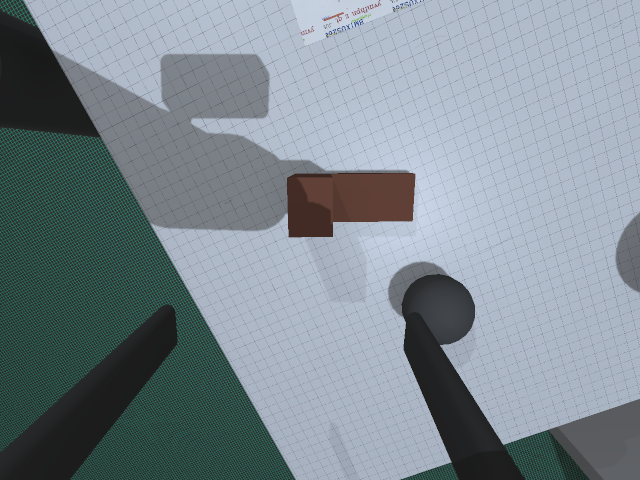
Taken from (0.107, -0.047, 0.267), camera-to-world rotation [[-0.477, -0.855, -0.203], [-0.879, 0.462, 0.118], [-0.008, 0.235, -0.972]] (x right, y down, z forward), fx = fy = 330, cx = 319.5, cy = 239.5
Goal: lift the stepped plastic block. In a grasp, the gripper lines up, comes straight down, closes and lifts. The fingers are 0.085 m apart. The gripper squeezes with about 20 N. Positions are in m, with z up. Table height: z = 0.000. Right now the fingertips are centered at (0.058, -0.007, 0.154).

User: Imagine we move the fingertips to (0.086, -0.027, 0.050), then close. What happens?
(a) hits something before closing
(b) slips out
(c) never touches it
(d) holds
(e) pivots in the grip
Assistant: d

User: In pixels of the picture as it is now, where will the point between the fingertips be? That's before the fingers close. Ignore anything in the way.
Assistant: (311, 202)

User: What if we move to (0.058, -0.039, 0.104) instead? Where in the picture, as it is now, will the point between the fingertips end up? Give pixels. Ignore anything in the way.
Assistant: (353, 253)

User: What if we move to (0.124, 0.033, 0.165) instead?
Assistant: (74, 233)
